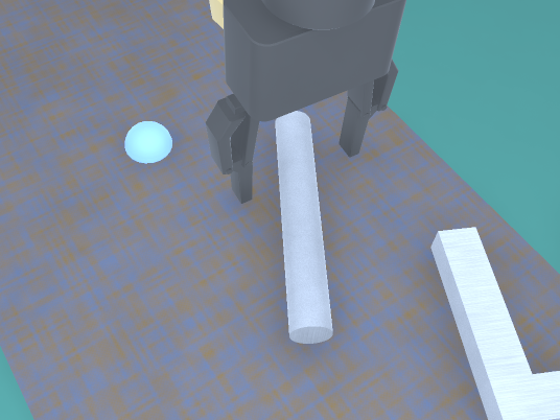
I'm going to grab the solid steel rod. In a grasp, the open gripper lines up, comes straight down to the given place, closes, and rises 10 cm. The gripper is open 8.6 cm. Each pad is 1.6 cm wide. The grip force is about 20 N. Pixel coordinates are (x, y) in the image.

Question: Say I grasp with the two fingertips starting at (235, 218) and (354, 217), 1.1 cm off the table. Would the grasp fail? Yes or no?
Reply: No
